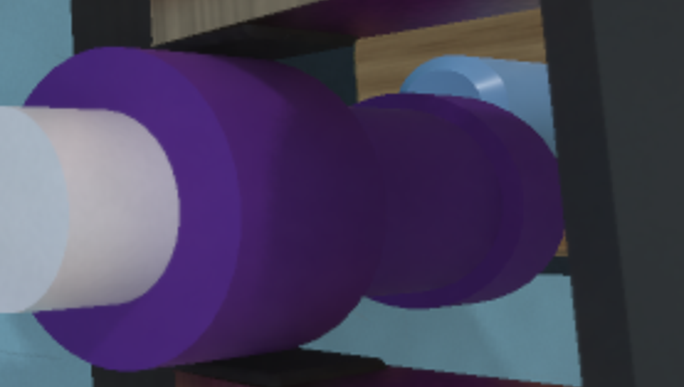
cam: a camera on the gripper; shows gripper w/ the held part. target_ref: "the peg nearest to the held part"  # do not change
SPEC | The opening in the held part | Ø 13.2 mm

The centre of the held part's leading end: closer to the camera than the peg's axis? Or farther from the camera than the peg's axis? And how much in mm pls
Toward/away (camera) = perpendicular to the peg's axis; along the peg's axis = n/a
Closer, 1.3 mm

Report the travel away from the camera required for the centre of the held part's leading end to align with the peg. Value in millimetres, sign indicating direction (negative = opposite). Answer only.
1.3

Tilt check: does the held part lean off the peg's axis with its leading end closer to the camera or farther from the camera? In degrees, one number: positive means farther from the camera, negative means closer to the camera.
0

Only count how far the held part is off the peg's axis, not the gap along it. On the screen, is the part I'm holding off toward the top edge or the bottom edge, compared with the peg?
bottom

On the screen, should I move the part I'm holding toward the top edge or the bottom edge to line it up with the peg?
top

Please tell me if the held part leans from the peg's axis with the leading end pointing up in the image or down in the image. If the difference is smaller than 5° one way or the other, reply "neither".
neither
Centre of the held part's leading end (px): (444, 198)
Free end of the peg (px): (440, 106)
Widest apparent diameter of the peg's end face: 79 px
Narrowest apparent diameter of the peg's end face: 72 px
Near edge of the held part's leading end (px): (569, 206)
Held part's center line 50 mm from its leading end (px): (123, 206)
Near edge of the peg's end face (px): (481, 104)
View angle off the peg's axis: 28°
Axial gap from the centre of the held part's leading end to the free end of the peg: 1.5 mm
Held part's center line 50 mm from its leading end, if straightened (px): (123, 207)
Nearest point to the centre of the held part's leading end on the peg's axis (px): (432, 105)
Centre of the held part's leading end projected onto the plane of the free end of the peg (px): (451, 198)
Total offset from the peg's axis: 10.9 mm
